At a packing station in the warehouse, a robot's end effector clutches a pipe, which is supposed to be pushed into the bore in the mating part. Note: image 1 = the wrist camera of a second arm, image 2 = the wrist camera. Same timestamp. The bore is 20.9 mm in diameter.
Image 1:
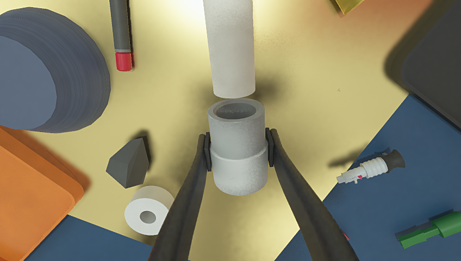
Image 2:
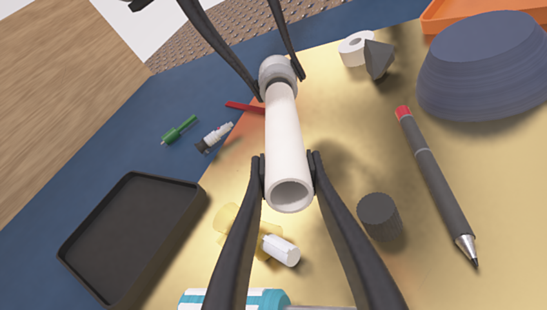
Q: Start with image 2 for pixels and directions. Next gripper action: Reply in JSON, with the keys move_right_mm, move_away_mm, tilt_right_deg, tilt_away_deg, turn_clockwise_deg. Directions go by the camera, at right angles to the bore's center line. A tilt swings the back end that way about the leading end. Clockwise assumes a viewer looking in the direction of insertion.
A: {"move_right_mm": 0.0, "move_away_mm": 0.0, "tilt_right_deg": 0, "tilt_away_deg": 0, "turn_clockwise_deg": 0}
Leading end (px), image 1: (234, 90)
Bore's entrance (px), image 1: (235, 108)
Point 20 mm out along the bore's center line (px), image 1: (232, 70)
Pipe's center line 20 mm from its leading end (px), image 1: (231, 48)
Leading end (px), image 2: (279, 95)
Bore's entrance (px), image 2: (278, 91)
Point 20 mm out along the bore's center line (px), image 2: (279, 100)
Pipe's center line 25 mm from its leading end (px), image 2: (280, 109)
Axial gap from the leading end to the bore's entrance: 10 mm
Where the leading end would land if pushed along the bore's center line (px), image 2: (278, 91)
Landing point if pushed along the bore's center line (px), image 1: (235, 108)
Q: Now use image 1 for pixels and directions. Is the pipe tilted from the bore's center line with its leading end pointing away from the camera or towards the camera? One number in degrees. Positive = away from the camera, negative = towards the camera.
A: 0
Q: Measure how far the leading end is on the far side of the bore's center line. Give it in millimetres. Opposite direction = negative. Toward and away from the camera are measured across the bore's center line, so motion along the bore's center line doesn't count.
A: 0
